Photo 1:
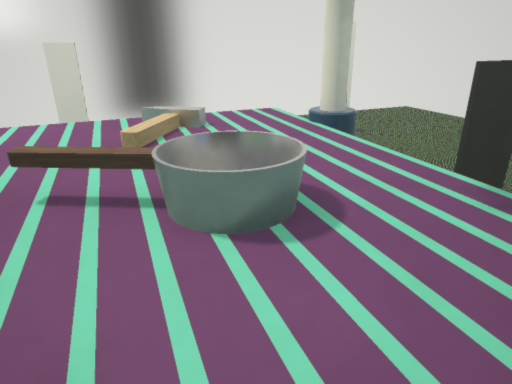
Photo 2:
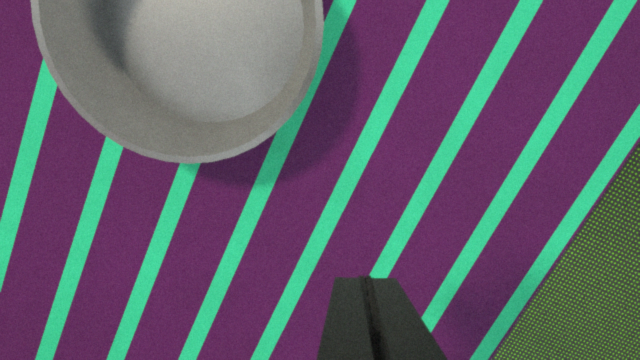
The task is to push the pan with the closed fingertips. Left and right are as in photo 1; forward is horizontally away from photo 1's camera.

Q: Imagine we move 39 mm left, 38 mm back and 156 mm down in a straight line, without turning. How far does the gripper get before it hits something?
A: About 133 mm
